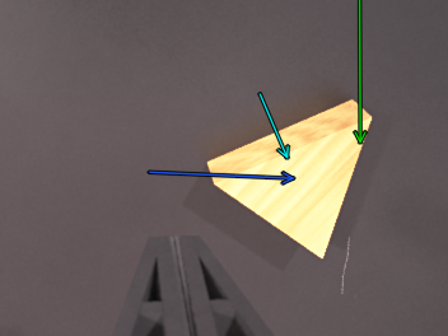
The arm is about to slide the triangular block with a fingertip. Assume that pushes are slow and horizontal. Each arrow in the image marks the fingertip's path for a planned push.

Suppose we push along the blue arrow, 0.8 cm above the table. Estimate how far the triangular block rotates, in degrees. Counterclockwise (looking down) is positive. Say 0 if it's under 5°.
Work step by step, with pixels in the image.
The push goes from [149, 172] to [293, 178].
In the image, it goes mostly right.
The center of mass is at [295, 177].
The push's line passes through the center of mass.
Pushing right, through the center of mass, slides it with almost no turn.
Answer: 0
